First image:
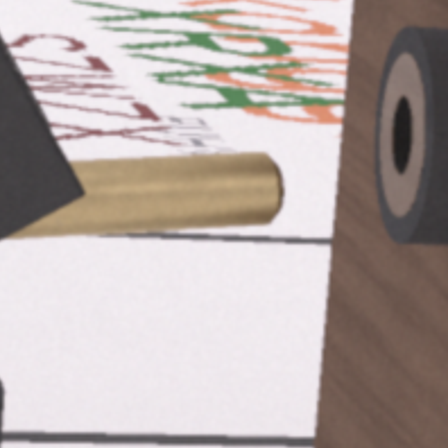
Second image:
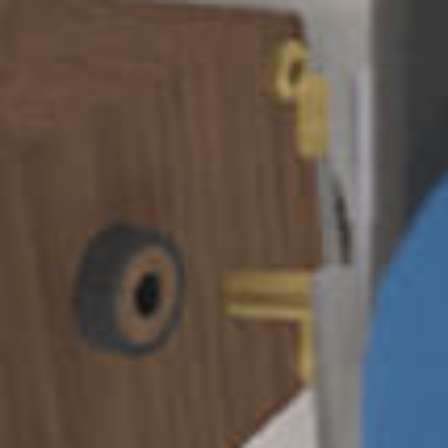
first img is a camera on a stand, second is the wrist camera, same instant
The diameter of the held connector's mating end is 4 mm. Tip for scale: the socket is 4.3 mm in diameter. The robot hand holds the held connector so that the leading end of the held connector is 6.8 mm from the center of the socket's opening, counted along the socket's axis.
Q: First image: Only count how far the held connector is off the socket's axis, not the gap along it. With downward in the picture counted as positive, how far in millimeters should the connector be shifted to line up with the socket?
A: -3 mm

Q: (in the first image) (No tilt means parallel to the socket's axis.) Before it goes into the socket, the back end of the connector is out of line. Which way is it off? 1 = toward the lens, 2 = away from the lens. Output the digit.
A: 1

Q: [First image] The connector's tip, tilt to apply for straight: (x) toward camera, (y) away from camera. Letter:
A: x

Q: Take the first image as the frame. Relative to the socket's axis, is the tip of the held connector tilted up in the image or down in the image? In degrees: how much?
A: up, 5°

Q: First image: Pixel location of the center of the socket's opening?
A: [403, 135]

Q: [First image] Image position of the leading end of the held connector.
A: [275, 187]

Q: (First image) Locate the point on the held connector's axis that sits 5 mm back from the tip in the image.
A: [186, 192]

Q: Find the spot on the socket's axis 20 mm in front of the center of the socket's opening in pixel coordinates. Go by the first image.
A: [32, 118]

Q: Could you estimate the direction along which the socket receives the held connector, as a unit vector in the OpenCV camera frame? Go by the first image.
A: [0.93, 0.02, 0.36]

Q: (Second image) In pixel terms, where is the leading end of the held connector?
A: [230, 291]

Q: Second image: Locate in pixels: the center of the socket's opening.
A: [147, 294]

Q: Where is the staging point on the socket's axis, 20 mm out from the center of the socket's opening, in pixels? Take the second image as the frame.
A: [344, 337]

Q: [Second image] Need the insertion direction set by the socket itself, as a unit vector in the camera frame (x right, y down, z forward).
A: [-0.85, -0.05, 0.52]

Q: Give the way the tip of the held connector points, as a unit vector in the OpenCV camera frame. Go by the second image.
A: [-0.87, 0.09, 0.49]

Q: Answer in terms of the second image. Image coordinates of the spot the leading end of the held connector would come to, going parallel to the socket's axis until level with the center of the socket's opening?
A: [167, 278]

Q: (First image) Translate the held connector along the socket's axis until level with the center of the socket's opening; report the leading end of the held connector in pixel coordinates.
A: [398, 192]

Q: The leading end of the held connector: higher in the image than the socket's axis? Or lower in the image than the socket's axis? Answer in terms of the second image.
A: higher
